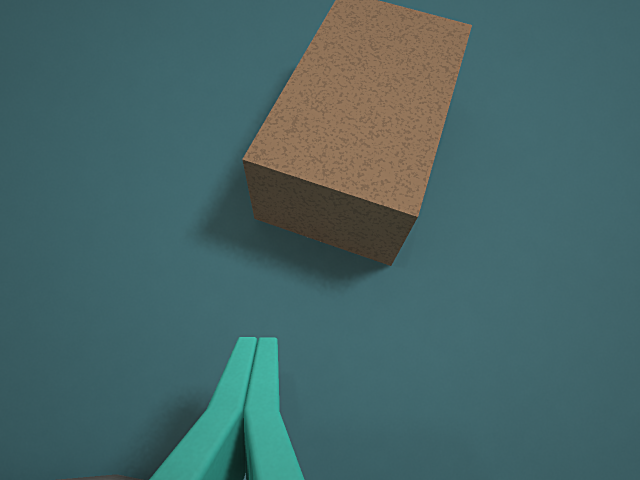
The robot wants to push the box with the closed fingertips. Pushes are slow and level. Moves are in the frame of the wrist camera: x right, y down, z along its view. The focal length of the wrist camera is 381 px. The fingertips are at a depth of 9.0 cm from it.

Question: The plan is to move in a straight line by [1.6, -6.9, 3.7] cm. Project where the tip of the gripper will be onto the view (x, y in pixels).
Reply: [323, 123]

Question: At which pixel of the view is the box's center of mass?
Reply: [364, 120]

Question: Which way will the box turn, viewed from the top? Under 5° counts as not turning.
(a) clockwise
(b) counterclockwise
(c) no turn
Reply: a
